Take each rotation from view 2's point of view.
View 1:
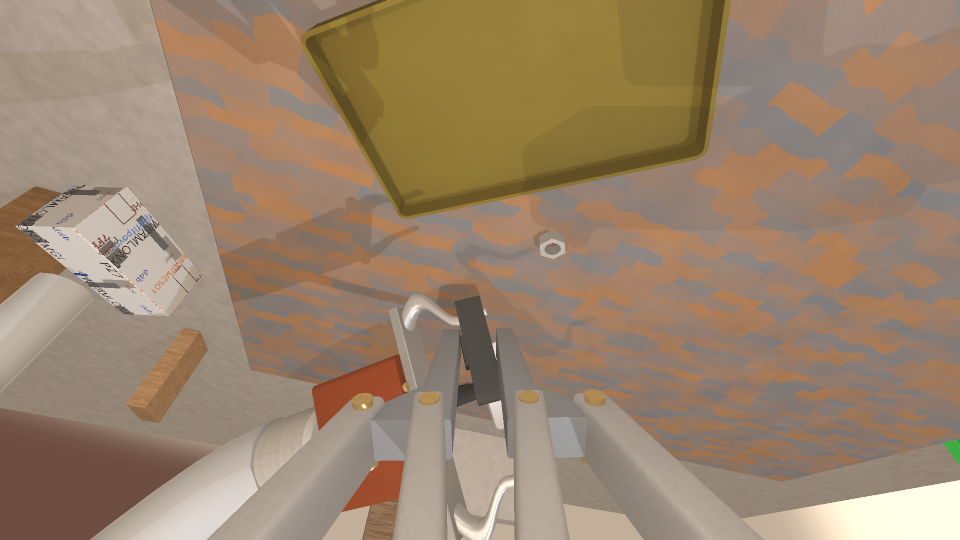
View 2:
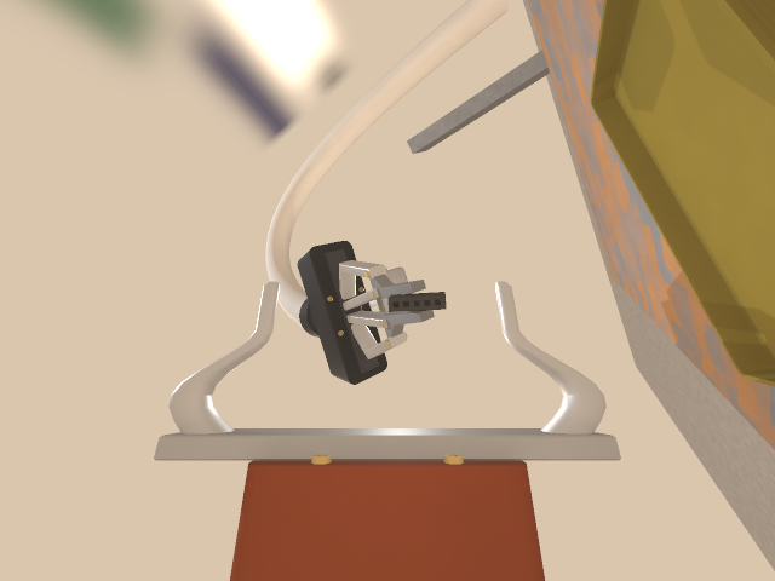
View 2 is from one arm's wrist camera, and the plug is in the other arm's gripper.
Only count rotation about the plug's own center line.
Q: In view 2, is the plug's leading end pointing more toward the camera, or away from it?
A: Toward
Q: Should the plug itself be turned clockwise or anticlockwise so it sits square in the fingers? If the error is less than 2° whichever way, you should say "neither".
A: Anticlockwise
